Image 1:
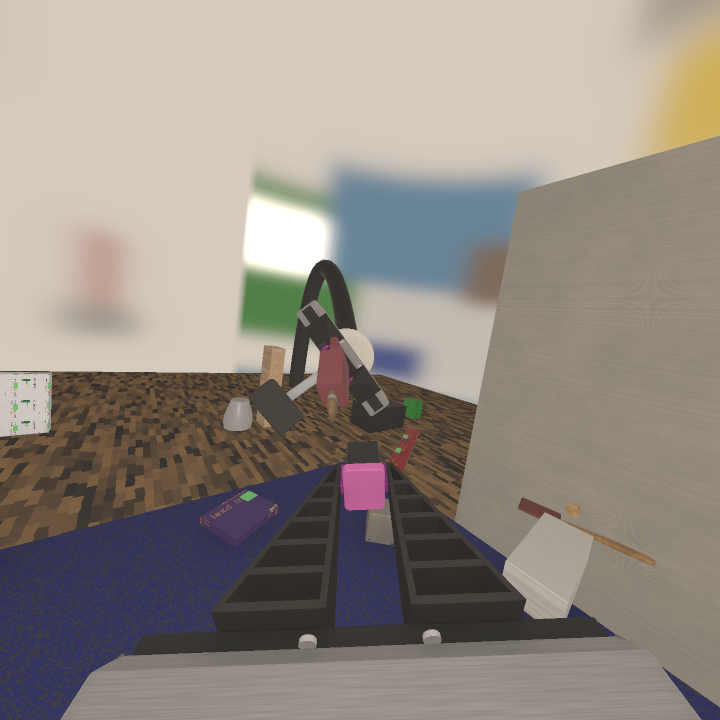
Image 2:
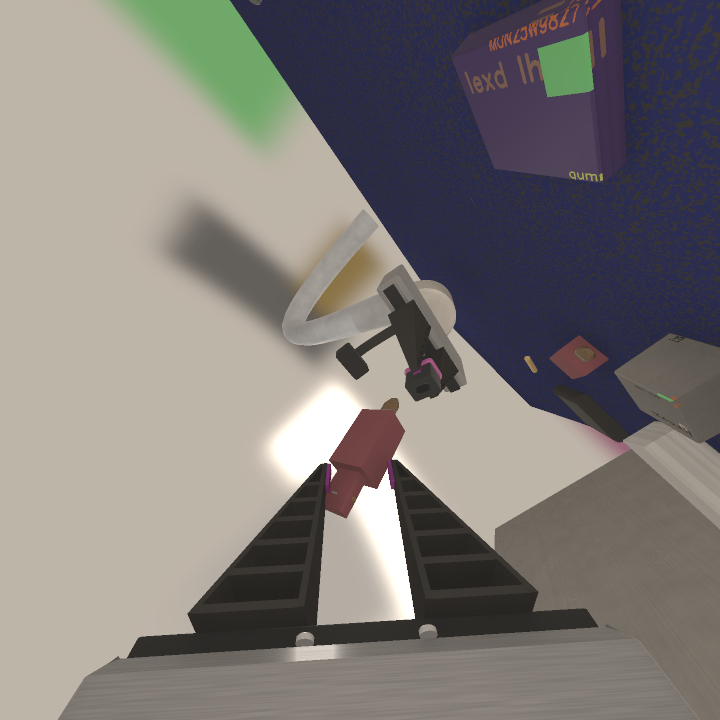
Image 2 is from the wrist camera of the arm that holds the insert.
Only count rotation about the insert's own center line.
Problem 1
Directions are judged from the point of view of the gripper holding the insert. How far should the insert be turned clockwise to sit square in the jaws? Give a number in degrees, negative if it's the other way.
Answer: 31
